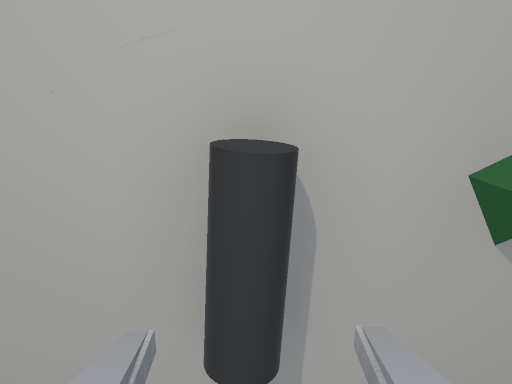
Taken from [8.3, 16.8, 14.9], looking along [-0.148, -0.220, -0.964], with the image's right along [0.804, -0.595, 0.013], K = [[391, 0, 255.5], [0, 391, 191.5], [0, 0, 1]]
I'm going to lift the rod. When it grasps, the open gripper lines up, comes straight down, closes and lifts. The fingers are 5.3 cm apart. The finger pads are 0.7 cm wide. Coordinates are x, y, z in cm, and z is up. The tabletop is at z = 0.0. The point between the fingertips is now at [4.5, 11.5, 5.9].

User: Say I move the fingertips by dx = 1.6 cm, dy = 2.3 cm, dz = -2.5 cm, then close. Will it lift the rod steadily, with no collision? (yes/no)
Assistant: no
